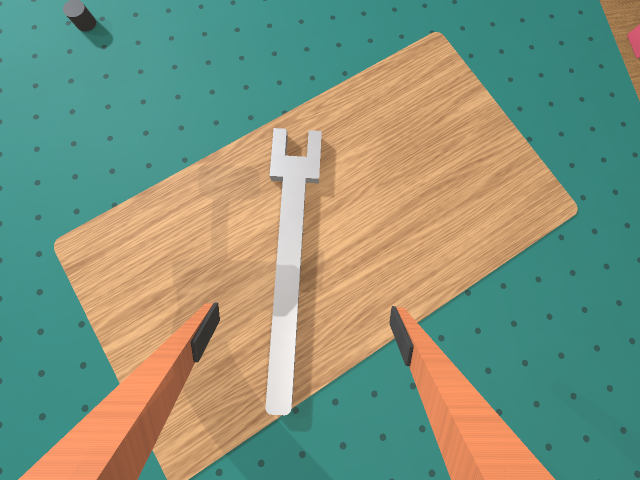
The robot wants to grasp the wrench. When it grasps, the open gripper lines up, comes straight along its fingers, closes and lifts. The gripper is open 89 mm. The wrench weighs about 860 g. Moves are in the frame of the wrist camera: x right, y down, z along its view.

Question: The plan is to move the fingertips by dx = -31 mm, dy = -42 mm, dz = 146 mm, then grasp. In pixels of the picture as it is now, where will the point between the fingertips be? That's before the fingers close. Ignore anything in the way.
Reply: (282, 236)

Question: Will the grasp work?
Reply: Yes.
